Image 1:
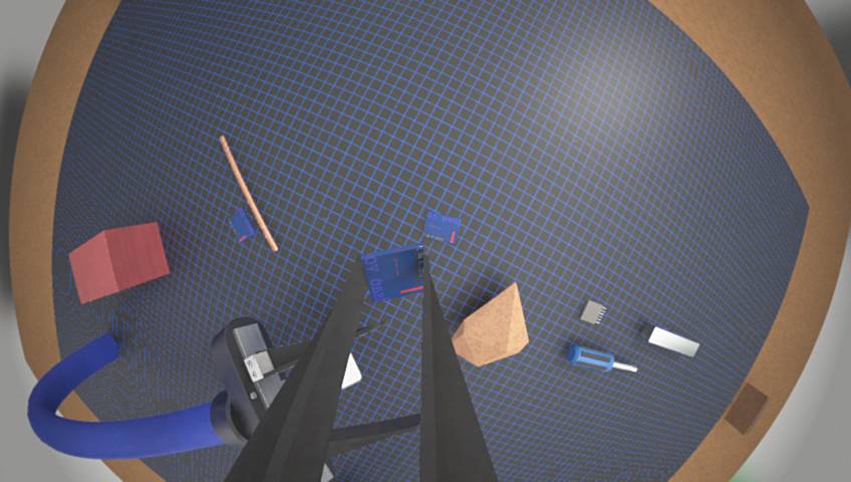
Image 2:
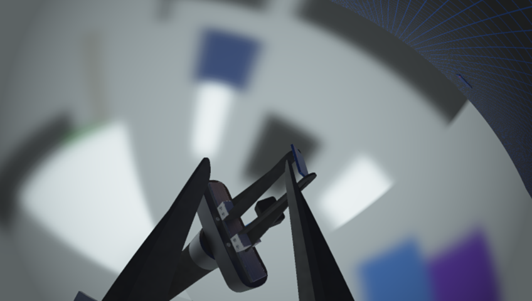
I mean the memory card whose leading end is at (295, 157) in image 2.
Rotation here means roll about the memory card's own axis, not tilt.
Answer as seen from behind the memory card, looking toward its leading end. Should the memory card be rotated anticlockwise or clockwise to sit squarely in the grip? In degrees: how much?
Clockwise, 16 deg
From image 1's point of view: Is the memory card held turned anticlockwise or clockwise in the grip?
Anticlockwise
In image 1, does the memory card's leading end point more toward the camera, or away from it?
Away
